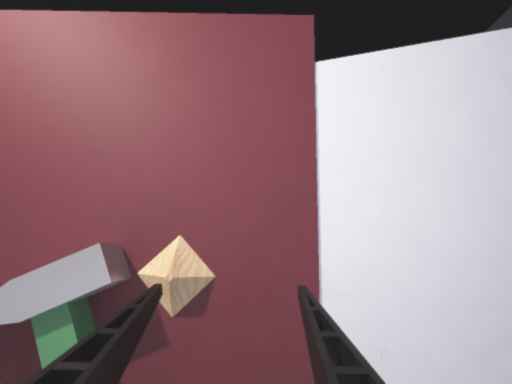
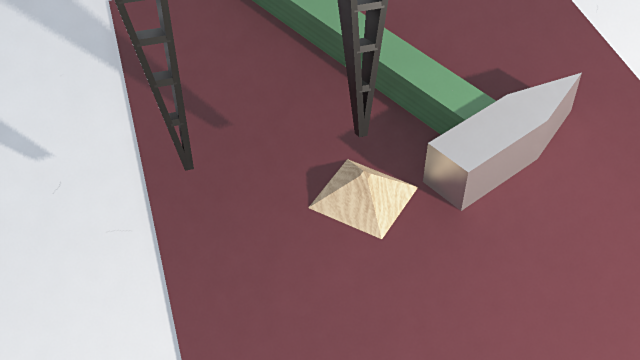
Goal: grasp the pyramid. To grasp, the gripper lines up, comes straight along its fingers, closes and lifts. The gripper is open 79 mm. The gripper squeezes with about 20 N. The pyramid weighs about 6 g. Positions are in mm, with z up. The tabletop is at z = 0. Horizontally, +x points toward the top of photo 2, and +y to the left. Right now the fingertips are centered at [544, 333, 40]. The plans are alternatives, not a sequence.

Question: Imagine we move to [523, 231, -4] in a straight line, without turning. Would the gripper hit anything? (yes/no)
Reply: yes

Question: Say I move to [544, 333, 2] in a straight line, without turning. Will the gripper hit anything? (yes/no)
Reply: yes

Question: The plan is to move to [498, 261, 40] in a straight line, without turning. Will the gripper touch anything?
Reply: No
